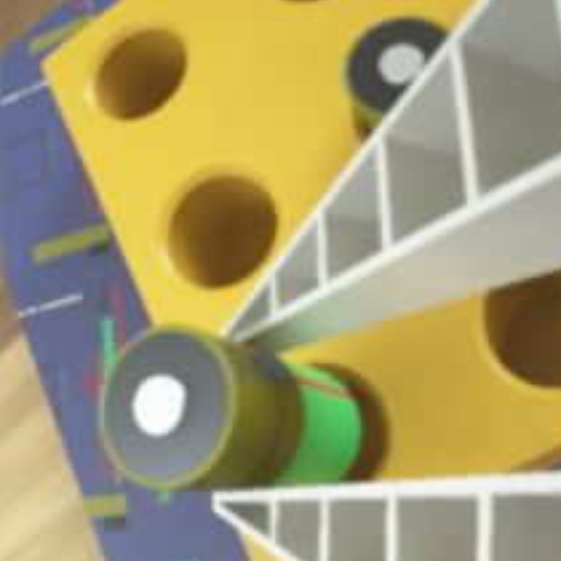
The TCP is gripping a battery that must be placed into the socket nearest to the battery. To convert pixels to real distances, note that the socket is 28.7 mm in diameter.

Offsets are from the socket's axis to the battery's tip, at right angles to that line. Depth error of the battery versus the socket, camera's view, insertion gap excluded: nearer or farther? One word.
farther
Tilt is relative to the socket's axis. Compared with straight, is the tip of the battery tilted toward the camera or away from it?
The tip is tilted 4° toward the camera.
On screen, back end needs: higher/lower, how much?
Higher, 3°
